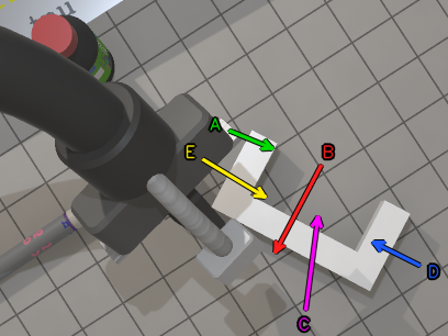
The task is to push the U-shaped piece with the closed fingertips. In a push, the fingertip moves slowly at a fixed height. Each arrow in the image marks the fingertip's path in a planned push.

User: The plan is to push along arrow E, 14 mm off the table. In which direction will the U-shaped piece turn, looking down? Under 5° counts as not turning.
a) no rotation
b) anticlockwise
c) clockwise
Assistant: a
